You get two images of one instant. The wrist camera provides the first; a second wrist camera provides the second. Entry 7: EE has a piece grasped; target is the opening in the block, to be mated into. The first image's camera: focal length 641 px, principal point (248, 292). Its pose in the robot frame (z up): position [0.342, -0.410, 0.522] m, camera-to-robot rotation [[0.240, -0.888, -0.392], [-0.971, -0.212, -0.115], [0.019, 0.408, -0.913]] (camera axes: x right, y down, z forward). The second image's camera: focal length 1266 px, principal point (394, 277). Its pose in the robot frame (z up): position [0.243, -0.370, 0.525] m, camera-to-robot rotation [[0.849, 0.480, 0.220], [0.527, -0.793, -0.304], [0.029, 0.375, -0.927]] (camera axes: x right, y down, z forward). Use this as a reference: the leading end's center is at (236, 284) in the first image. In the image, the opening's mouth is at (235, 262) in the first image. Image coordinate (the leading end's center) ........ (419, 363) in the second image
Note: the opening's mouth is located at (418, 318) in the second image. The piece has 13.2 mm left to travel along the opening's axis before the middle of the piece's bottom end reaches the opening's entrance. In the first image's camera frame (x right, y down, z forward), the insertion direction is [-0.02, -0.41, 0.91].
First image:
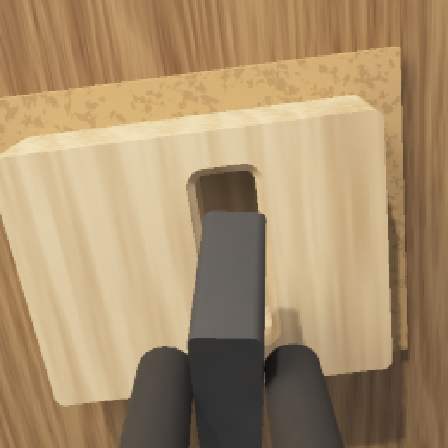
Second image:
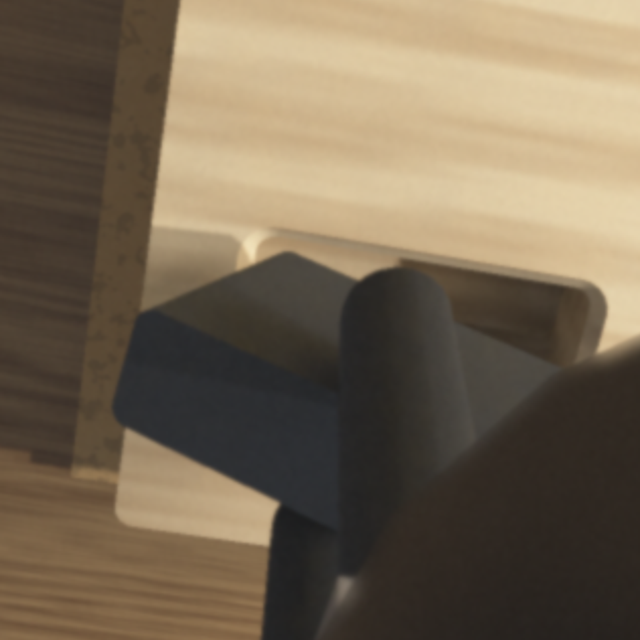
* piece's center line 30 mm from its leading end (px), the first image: (229, 392)
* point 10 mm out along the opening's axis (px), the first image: (235, 278)
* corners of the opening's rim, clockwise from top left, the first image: (192, 178), (254, 170), (274, 338), (219, 344)
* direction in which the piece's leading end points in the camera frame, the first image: [0.04, -0.73, 0.69]
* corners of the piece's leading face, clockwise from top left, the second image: (278, 245), (606, 387), (566, 485), (248, 340)
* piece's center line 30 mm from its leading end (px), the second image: (328, 439)
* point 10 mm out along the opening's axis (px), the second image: (422, 350)
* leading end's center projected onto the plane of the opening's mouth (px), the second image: (415, 319)
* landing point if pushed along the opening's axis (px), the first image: (236, 264)

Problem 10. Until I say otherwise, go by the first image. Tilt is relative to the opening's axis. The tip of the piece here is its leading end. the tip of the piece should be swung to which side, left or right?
left

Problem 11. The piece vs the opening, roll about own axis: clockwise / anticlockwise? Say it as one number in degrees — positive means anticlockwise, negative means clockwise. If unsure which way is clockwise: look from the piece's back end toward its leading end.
-6.7

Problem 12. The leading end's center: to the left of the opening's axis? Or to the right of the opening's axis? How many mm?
right, 0.2 mm

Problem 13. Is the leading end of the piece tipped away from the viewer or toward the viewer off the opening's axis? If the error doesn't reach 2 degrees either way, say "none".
toward

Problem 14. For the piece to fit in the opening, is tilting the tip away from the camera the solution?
Yes
